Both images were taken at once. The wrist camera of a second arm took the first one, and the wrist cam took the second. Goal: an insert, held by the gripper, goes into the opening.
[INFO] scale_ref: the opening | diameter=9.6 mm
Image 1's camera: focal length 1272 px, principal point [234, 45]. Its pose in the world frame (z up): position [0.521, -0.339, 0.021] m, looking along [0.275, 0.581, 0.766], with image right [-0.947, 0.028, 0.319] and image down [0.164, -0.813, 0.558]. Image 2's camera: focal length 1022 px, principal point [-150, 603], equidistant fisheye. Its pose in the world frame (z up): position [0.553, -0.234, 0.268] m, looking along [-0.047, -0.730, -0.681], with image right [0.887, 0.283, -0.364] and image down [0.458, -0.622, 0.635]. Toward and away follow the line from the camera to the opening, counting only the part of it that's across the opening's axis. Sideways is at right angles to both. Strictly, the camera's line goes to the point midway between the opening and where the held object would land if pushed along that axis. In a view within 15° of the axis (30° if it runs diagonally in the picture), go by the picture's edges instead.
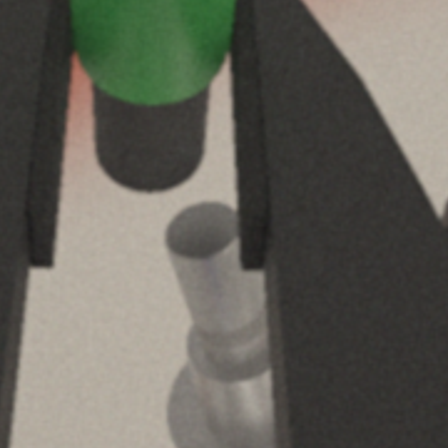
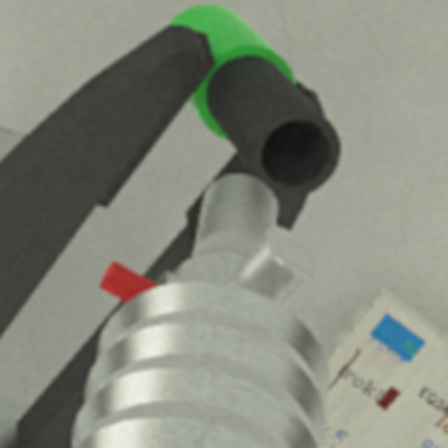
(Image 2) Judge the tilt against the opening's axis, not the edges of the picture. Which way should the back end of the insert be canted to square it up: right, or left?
It should be canted right.
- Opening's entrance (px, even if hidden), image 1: [149, 144]
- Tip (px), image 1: [202, 229]
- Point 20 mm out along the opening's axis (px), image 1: [148, 226]
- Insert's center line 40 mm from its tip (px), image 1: [271, 435]
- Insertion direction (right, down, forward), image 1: [0.06, -0.58, -0.81]
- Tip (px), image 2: [240, 203]
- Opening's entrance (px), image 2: [296, 154]
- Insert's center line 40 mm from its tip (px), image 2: [202, 433]
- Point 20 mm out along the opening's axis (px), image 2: [355, 230]
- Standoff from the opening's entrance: 0.54 cm
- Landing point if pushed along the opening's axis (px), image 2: [228, 183]
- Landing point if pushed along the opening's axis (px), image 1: [204, 206]
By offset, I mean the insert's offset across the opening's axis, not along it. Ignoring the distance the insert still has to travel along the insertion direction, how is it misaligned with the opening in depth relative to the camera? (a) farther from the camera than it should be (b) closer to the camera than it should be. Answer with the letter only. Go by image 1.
b
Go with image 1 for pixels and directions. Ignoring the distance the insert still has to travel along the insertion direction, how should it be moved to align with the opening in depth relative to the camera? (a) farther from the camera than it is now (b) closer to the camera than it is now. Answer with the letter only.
a
